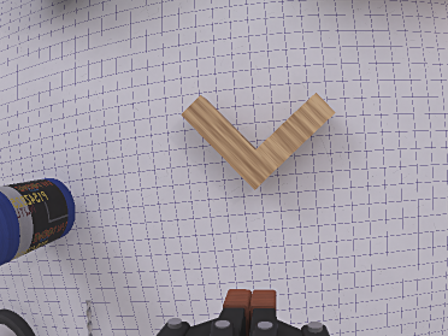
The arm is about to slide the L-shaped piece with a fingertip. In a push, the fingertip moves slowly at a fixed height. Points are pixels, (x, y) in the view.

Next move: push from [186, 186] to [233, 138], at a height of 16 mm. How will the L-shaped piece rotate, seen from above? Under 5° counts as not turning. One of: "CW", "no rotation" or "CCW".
CW
